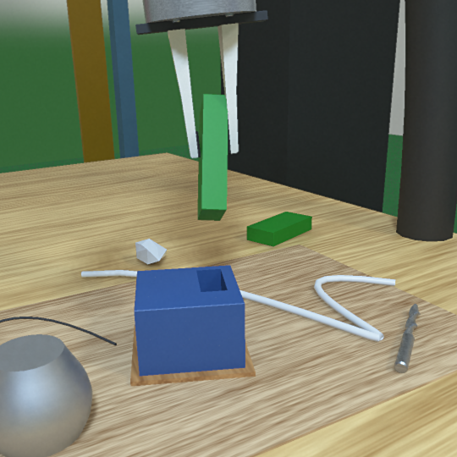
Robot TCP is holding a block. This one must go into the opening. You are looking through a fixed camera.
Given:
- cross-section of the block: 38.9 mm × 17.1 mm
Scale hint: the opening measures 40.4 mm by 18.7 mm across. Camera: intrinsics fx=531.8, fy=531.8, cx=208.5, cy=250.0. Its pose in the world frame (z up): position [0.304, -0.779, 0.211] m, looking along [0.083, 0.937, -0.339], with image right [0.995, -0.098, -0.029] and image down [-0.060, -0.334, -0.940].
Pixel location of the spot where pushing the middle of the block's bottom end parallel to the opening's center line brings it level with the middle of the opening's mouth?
(213, 276)

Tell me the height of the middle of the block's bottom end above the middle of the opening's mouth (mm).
47 mm

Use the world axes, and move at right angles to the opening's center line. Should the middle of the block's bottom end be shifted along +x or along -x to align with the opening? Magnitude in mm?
-x, 2 mm

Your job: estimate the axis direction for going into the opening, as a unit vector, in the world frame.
[0.00, 0.00, -1.00]

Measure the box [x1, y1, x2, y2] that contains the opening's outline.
[196, 269, 227, 292]

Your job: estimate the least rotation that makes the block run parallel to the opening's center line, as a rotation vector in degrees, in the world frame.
[27, -5, 0]

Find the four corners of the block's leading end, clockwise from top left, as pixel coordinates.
(201, 209), (226, 210), (220, 220), (197, 220)

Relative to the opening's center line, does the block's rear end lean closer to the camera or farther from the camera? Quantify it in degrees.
farther, 27.7°

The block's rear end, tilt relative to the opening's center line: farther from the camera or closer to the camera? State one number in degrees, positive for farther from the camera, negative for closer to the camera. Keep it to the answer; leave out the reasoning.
27.7

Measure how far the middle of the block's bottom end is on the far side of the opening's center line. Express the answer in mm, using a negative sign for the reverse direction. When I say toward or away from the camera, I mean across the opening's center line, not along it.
7

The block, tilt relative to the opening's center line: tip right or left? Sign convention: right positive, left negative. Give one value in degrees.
-2.4

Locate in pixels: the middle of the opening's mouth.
(211, 279)

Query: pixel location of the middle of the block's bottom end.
(211, 215)

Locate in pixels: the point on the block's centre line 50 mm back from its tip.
(212, 147)

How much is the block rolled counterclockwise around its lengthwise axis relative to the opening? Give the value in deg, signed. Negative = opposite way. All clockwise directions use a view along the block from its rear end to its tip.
0.0
